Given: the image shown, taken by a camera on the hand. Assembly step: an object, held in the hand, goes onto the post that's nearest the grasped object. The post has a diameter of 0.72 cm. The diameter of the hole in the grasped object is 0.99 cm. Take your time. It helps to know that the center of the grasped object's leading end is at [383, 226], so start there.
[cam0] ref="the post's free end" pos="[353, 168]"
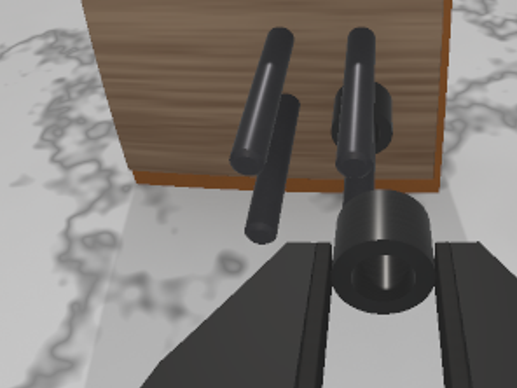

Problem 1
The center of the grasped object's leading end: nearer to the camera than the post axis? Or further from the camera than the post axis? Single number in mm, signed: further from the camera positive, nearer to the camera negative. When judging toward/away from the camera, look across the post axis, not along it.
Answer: -1.3

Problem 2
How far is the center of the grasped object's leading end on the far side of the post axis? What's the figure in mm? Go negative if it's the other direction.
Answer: -1.3

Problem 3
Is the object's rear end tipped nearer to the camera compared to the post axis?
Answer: Yes

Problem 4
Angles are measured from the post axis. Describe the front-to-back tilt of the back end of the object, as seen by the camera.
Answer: Leaning toward the camera

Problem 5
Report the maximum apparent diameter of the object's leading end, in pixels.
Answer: 93 px

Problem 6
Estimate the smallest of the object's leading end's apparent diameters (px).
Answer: 72 px

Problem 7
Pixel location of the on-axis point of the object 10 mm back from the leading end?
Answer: [383, 264]

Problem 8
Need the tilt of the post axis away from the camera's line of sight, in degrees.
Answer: 43 degrees

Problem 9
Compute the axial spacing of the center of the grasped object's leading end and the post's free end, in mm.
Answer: 15.9 mm

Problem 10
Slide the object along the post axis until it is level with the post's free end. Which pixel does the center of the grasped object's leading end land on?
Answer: [383, 164]

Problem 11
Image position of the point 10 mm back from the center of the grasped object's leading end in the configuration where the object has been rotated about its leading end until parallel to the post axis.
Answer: [383, 272]
